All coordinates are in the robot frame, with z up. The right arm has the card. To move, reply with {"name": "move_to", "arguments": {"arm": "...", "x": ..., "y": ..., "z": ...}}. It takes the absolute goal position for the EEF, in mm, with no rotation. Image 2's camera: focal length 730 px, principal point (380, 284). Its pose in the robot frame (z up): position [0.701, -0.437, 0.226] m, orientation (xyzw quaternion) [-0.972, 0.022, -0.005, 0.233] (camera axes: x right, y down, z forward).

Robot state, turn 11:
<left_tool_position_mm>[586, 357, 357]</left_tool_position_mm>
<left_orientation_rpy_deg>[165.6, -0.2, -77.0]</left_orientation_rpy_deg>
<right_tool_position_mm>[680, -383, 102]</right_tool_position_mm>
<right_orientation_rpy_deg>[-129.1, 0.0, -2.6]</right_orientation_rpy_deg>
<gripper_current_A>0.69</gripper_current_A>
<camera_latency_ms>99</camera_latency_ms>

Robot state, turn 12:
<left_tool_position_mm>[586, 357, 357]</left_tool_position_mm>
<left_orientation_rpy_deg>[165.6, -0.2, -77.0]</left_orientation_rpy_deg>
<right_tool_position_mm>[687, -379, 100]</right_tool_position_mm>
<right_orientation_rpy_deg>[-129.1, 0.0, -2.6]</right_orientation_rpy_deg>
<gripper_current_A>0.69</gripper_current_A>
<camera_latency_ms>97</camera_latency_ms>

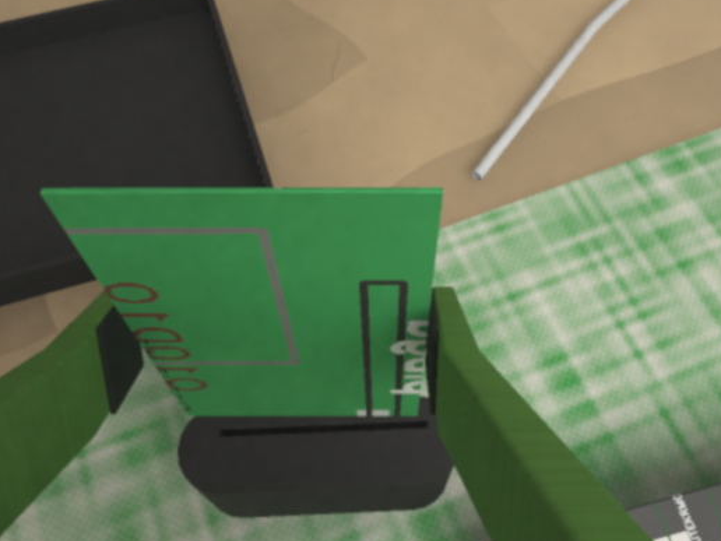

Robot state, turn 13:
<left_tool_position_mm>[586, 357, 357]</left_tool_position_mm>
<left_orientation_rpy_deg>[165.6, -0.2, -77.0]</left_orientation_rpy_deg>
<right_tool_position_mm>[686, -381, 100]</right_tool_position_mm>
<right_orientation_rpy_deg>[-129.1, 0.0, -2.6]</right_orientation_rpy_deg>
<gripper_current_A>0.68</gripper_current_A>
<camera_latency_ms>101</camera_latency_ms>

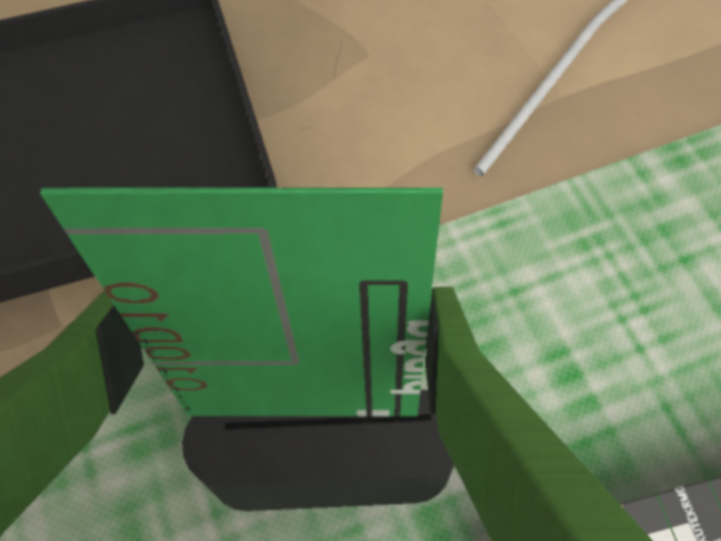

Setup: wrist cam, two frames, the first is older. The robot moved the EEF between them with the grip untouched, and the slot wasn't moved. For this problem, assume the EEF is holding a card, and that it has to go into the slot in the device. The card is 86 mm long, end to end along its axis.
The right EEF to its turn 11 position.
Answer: {"name": "move_to", "arguments": {"arm": "right", "x": 680, "y": -383, "z": 102}}
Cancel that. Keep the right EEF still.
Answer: {"name": "move_to", "arguments": {"arm": "right", "x": 686, "y": -381, "z": 100}}
